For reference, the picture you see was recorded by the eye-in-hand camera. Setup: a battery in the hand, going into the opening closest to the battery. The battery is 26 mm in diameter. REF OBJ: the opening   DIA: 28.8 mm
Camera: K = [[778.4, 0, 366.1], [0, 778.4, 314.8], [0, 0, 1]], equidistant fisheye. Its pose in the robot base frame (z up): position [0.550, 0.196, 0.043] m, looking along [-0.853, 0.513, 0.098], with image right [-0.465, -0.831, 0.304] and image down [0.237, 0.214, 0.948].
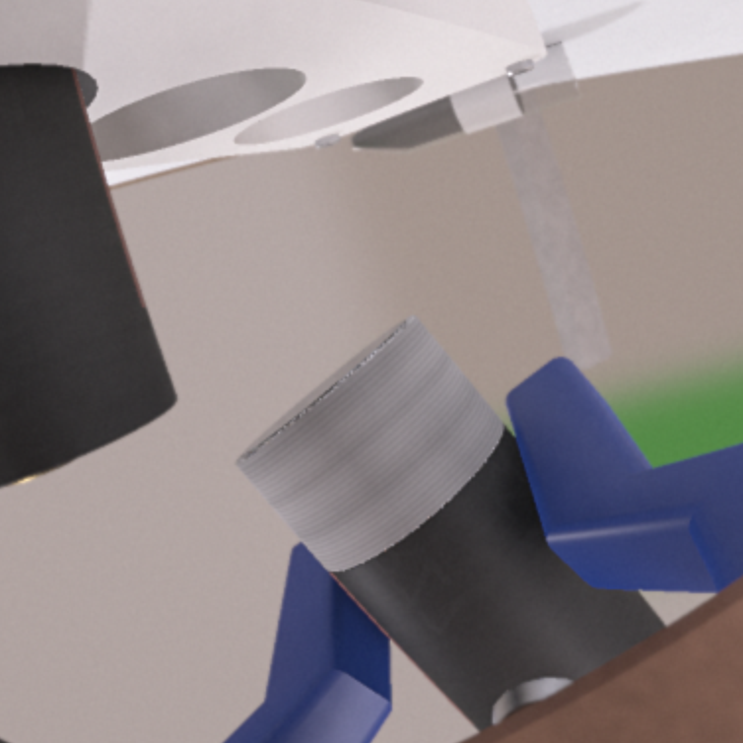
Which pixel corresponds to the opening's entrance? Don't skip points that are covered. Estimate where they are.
x=183, y=118

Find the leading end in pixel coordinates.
x=323, y=386

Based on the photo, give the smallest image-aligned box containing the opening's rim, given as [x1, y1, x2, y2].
[58, 67, 306, 163]

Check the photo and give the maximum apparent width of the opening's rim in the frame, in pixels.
258

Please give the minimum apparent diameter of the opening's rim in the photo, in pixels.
56

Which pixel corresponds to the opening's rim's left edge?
x=63, y=160

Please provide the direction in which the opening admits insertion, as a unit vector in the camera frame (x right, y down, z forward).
[-0.30, -0.95, -0.10]

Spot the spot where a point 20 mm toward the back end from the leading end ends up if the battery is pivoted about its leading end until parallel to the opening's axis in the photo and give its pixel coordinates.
x=377, y=545

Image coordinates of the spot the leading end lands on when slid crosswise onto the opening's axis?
x=275, y=402

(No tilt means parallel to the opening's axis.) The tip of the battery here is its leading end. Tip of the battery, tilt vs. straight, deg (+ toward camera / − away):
-8°

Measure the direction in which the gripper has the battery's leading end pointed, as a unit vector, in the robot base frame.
[0.12, 0.36, -0.93]

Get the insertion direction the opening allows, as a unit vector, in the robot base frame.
[0.00, 0.00, -1.00]

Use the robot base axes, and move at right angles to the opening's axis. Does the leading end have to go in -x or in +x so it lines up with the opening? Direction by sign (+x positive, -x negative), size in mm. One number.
3.1

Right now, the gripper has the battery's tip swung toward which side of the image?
Left

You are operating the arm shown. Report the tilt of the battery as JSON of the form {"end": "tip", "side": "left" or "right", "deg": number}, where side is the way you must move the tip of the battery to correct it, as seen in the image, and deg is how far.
{"end": "tip", "side": "right", "deg": 21}

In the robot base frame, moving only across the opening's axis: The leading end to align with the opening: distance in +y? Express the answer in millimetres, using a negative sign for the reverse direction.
4.7

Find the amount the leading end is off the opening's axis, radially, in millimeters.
5.6
